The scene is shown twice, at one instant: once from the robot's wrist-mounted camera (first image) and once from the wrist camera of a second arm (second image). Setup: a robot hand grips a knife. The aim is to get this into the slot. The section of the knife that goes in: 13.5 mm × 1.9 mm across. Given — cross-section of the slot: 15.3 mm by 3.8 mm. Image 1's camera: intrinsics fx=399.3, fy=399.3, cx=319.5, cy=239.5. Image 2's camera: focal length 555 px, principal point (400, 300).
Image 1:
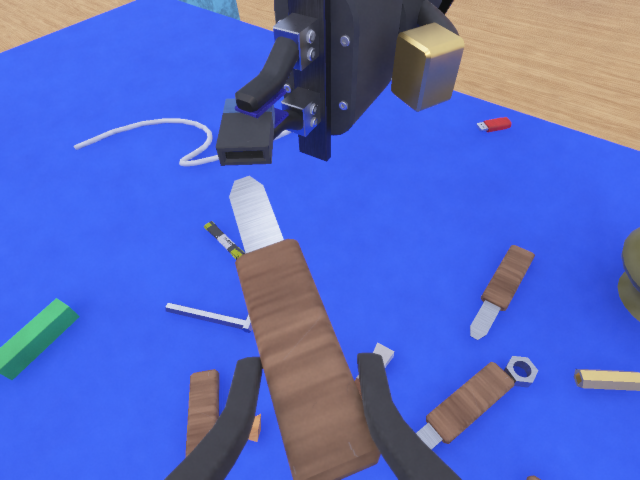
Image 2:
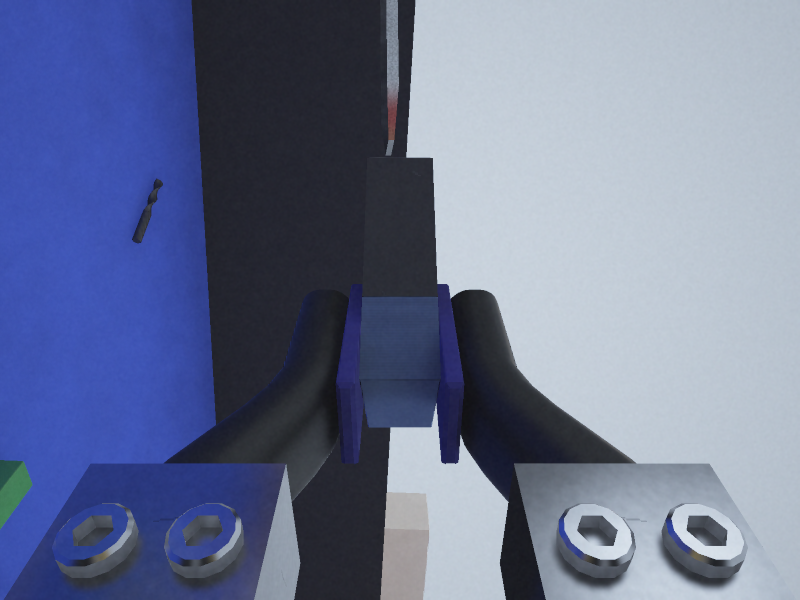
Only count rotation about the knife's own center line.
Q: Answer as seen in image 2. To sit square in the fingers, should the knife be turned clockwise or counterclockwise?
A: counterclockwise
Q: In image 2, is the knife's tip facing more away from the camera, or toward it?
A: toward
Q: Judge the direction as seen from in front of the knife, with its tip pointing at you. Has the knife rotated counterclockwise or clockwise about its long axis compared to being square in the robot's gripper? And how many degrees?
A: clockwise, 6.0°
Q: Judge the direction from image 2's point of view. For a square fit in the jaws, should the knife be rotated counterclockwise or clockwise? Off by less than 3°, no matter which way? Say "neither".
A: counterclockwise
